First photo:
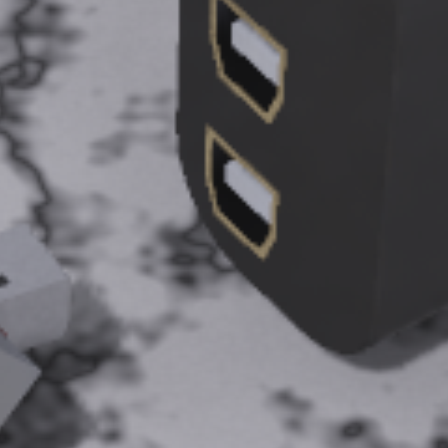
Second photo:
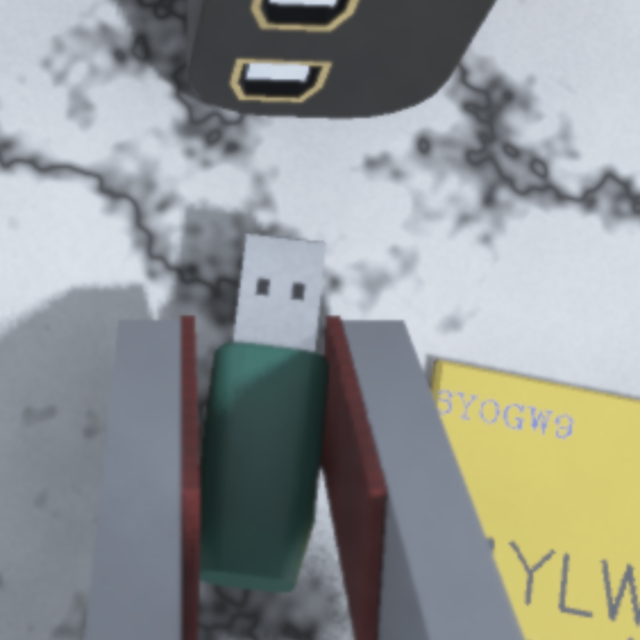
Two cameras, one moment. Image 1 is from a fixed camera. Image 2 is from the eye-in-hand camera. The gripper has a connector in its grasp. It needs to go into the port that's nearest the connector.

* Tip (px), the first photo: (50, 282)
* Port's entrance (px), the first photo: (240, 197)
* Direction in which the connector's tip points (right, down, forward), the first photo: [0.88, -0.32, 0.35]
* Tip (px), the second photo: (284, 250)
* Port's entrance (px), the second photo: (277, 81)
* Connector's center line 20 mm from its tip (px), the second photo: (262, 437)
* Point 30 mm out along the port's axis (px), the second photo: (285, 348)
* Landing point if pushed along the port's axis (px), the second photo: (278, 75)
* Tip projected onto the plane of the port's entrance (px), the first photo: (240, 187)
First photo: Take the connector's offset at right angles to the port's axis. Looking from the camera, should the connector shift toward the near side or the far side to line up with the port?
Far side
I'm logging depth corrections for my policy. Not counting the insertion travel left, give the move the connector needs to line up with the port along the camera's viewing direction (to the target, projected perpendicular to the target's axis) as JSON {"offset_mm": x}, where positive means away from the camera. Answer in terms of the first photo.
{"offset_mm": 0.9}
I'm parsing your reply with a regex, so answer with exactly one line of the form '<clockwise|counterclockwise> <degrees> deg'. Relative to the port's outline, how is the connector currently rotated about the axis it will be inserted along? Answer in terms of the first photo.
counterclockwise 5 deg
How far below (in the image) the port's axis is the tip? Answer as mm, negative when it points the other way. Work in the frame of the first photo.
-0.8
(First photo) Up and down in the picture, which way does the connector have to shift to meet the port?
Down
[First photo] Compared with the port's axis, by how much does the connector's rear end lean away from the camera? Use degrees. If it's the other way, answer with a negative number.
4
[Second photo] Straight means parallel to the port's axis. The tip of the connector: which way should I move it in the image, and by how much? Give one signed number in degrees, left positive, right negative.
8°
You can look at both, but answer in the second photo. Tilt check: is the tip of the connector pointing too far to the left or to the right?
right
